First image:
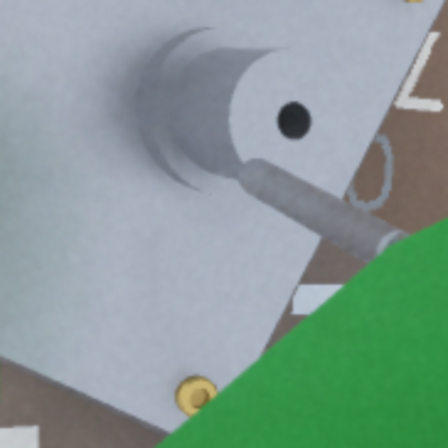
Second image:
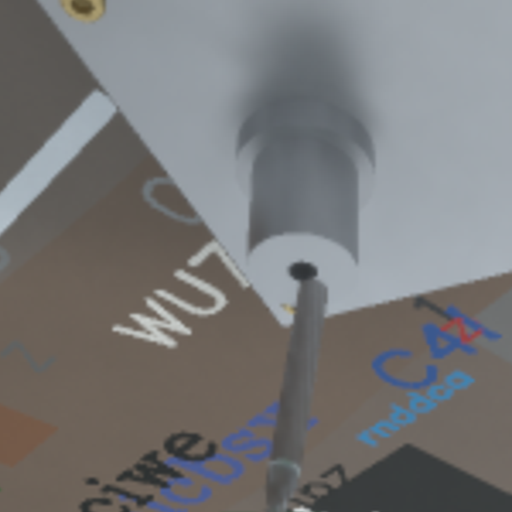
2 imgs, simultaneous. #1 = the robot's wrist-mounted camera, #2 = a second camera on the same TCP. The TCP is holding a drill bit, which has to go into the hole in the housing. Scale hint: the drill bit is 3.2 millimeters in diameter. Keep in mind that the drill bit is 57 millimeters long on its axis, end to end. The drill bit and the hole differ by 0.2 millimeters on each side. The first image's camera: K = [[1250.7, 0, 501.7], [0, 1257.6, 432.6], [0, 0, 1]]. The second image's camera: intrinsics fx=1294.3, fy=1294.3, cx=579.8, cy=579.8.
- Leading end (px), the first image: (255, 175)
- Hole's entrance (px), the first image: (294, 121)
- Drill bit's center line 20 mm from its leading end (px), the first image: (361, 234)
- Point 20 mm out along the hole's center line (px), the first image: (400, 133)
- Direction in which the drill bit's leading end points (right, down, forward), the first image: [-0.54, -0.37, 0.76]
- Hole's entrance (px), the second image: (303, 272)
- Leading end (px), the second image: (313, 287)
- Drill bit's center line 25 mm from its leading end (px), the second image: (284, 467)
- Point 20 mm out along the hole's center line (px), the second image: (298, 410)
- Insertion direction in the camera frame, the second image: [-0.08, -0.88, 0.46]
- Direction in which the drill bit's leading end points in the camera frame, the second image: [0.00, -0.83, 0.56]
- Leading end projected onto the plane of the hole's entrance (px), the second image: (315, 215)
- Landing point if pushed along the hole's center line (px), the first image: (208, 166)
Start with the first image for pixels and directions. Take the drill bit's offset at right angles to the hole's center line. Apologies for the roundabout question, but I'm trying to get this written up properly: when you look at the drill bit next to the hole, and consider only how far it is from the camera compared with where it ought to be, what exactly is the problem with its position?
It's too close to the camera
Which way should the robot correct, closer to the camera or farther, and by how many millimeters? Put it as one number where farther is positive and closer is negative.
+8 mm
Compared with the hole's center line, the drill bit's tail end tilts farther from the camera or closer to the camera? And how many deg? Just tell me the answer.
0 degrees
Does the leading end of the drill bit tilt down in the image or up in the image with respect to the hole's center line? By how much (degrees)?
Up, 7 degrees
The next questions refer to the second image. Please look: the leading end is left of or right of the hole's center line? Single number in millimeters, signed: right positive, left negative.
1
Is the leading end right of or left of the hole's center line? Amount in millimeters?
Right, 1 mm
